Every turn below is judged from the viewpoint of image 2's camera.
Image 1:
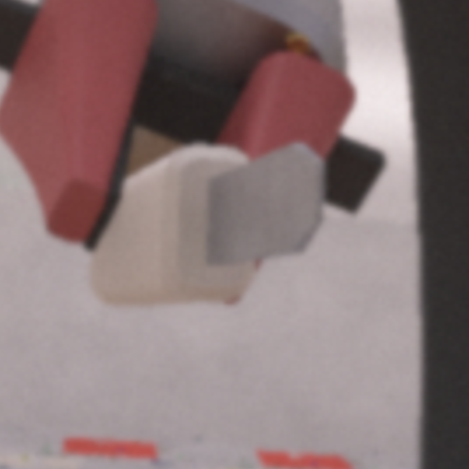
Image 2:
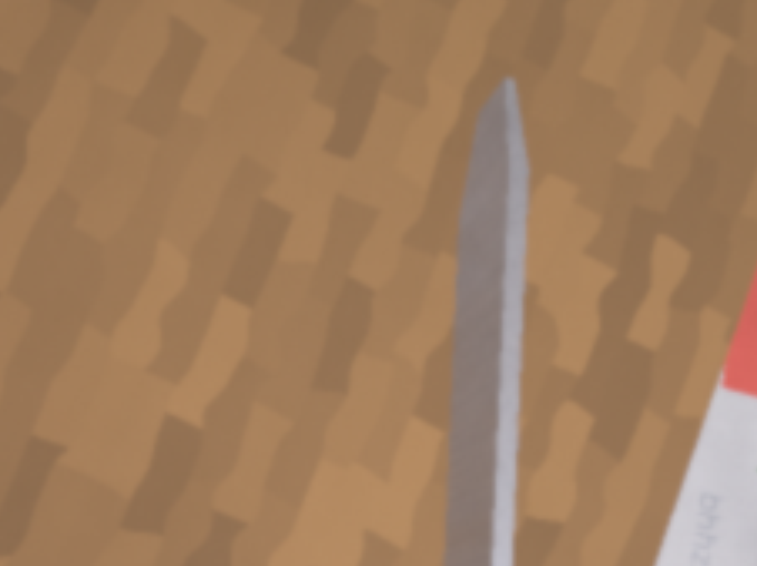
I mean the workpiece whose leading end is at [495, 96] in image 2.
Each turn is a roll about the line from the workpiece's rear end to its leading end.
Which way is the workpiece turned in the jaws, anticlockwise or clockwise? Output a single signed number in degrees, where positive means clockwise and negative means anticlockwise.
+19
